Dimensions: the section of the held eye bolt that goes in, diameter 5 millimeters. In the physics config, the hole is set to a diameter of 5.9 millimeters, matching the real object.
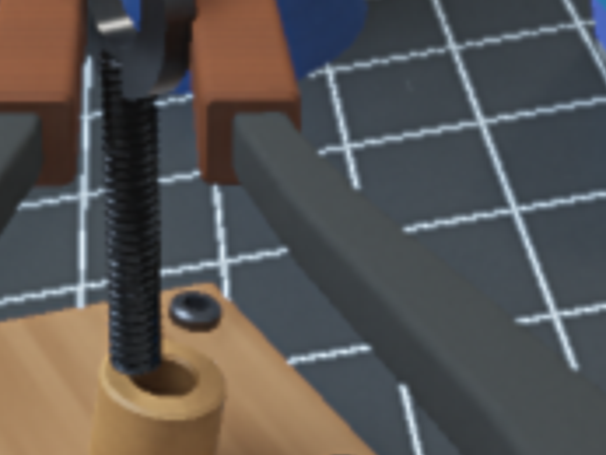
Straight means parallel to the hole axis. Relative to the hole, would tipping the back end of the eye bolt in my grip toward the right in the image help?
Yes
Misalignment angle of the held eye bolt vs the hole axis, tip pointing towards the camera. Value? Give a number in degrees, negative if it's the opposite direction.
-1
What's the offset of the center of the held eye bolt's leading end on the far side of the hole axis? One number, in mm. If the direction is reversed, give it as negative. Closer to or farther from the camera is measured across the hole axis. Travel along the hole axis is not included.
-0.3
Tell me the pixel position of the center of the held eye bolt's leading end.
(135, 361)
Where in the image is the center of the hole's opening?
(163, 374)
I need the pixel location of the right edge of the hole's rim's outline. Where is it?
(196, 379)
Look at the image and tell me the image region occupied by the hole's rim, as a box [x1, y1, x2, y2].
[131, 354, 195, 395]
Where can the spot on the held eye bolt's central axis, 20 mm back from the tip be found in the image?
(131, 158)
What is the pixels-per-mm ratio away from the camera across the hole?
6.7
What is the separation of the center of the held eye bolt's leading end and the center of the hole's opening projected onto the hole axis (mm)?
1.1
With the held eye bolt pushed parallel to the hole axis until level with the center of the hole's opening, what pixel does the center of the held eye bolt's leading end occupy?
(134, 372)
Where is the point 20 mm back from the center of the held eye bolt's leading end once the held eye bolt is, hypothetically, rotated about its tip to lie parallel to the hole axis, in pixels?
(162, 159)
